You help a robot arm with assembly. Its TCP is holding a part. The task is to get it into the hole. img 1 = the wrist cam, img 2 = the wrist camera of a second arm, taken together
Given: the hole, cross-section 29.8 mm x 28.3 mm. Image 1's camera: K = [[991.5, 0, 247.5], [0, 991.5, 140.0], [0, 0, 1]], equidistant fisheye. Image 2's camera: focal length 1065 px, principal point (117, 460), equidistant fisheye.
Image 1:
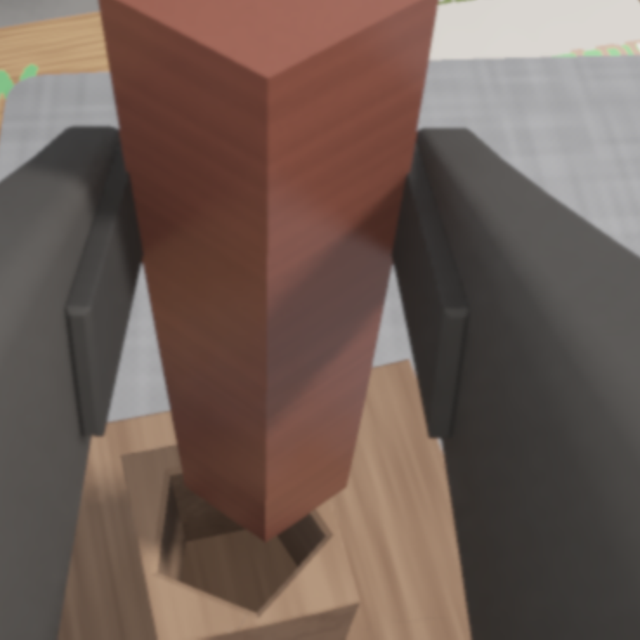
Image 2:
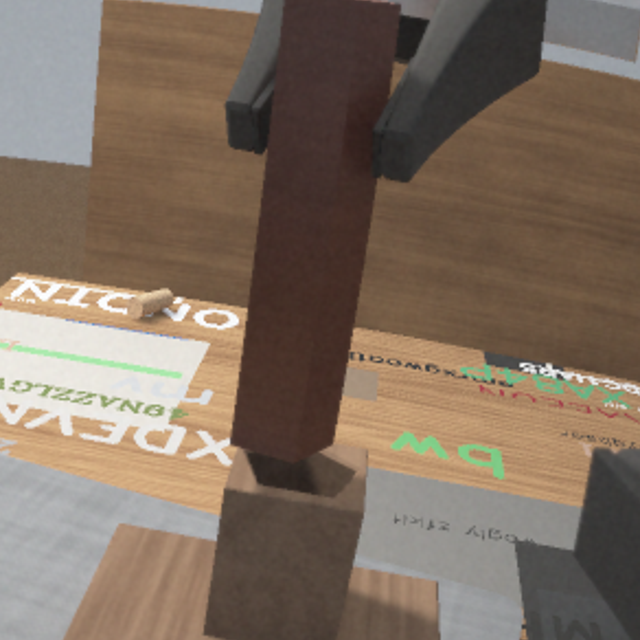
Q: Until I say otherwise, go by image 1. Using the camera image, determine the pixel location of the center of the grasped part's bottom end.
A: (266, 463)
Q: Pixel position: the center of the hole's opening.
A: (235, 528)
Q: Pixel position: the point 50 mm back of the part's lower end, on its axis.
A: (267, 314)
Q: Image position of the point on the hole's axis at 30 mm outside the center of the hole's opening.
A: (231, 465)
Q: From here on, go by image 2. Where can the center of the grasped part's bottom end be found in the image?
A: (277, 436)
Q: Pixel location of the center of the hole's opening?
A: (300, 466)
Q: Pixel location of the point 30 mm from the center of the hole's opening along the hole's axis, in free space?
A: (318, 358)
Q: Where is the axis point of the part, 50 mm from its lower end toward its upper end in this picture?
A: (306, 240)
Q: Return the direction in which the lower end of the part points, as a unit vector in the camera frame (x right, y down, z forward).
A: [-0.08, 0.89, 0.46]
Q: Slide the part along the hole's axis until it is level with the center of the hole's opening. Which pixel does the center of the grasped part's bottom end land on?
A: (271, 473)
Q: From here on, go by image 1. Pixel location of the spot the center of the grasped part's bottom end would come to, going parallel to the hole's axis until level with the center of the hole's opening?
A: (265, 484)
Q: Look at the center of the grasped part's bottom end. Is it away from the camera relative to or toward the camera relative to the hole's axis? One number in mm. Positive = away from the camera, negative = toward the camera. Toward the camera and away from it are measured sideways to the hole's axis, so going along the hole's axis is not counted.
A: +8.0
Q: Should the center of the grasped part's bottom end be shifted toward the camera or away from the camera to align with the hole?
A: Toward
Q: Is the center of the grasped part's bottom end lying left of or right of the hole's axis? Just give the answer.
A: Right
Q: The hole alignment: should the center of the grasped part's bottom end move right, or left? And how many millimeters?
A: Left, 5.5 mm
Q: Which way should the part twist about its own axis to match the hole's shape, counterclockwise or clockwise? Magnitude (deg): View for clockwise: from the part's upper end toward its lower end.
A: Counterclockwise, 13.7°
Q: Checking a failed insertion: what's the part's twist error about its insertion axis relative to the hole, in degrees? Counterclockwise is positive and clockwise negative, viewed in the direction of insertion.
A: -13.7°
